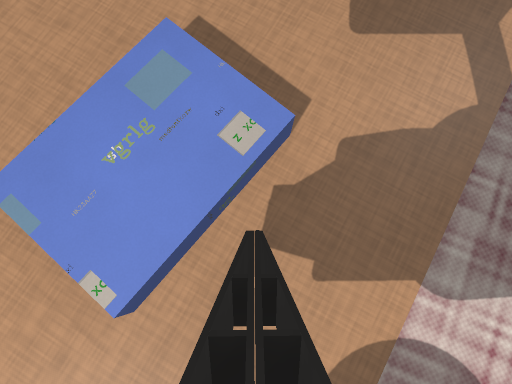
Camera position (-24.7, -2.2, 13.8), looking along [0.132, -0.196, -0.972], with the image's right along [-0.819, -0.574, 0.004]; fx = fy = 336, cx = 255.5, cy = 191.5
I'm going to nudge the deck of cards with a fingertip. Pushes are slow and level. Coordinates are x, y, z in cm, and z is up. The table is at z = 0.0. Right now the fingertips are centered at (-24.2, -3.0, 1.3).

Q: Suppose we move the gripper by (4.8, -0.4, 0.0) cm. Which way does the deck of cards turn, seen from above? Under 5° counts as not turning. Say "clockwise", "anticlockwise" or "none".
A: none

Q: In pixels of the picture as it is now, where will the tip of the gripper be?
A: (158, 167)

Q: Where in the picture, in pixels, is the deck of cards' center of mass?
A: (150, 159)

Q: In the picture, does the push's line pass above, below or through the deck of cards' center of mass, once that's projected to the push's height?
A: Through it

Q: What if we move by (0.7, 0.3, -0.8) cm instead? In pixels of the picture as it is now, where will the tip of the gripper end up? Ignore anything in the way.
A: (235, 243)

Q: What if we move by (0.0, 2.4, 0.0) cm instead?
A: (214, 303)

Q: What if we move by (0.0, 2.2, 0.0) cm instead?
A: (219, 298)
